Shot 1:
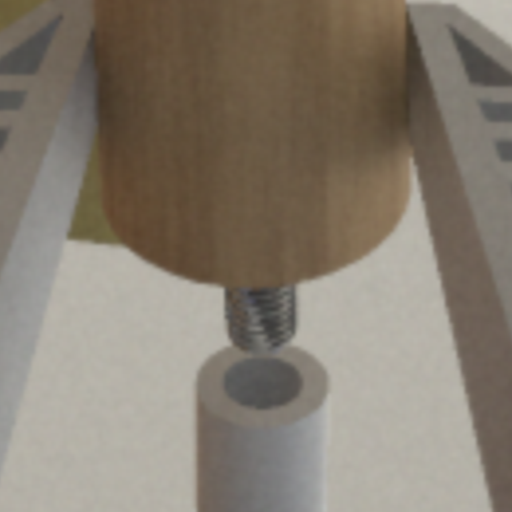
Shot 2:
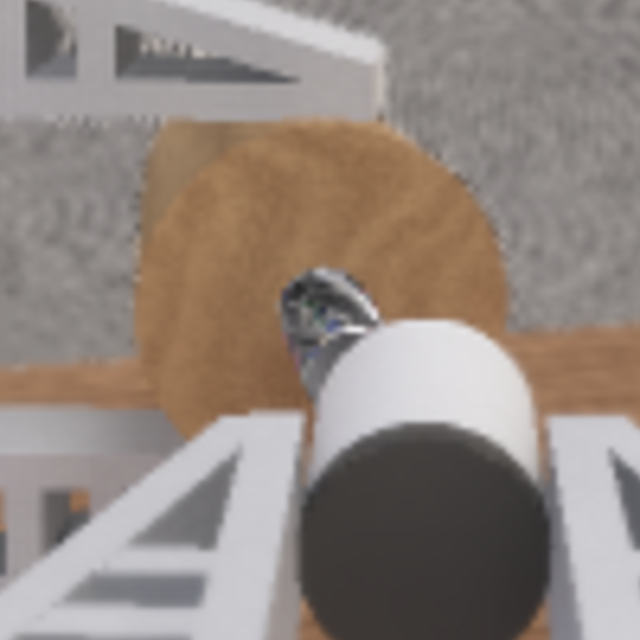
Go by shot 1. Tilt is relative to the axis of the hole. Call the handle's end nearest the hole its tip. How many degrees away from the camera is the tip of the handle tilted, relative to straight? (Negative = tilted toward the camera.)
9°

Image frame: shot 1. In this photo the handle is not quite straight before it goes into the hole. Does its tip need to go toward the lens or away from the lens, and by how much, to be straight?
Toward the lens, 9°

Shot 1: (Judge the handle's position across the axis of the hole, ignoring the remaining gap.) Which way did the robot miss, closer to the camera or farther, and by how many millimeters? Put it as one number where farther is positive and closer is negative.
-5.3 mm

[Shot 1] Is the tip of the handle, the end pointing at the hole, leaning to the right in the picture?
Yes

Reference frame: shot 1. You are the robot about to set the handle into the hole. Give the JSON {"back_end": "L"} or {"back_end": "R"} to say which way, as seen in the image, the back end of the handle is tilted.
{"back_end": "L"}

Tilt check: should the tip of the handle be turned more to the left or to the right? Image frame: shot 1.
left
